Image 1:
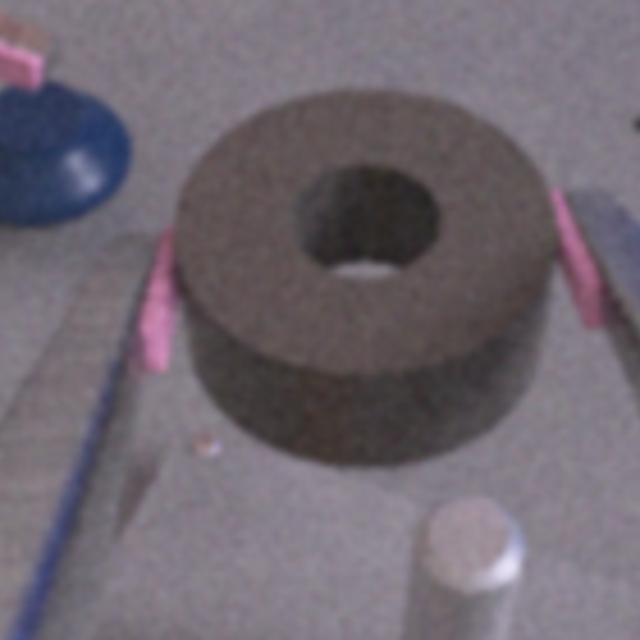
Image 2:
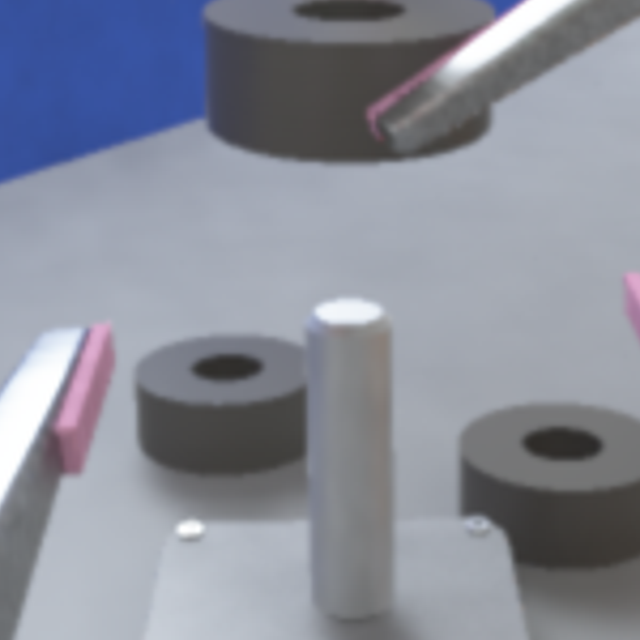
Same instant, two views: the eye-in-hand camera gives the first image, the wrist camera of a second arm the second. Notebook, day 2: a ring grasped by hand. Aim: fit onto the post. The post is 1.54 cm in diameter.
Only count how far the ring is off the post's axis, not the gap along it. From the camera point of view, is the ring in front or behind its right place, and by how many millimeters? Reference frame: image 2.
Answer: In front, 17 mm
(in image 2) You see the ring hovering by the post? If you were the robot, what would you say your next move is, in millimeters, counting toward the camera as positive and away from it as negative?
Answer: -17 mm
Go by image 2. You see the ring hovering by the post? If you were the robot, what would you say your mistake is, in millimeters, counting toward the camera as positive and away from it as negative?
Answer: +17 mm
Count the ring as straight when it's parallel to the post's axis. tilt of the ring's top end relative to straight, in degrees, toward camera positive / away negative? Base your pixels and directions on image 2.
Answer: +2°
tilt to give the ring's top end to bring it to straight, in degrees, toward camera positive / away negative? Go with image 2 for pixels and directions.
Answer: -2°
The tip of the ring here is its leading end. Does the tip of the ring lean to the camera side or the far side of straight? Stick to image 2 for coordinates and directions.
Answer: It leans to the far side, by 2°.
